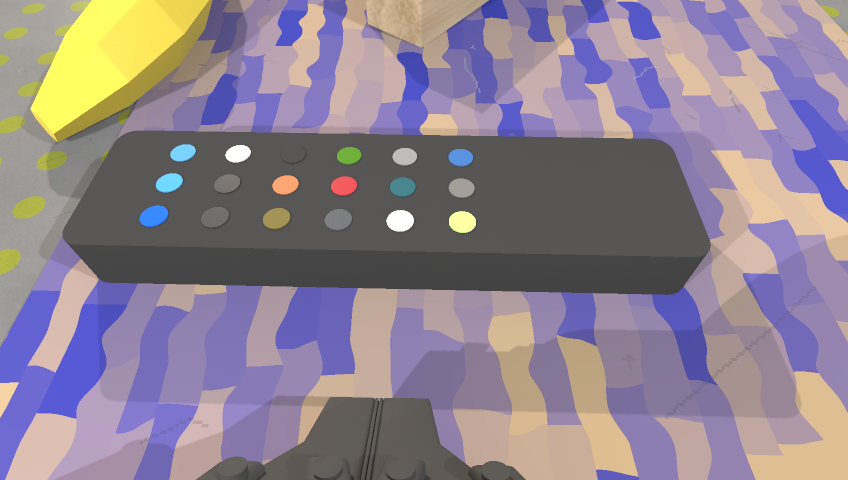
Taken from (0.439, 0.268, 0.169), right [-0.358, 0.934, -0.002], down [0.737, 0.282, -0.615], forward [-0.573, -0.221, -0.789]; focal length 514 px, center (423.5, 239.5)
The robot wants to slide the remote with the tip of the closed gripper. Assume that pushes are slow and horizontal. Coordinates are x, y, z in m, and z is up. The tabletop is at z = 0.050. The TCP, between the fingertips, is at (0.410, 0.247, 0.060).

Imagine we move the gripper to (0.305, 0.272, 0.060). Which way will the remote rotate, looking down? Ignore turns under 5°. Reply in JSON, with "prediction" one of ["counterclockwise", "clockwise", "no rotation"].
{"prediction": "counterclockwise"}

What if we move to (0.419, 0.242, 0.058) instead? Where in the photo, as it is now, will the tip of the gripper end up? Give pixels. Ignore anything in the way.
(344, 465)

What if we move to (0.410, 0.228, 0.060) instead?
(303, 398)

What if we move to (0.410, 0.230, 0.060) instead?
(311, 401)
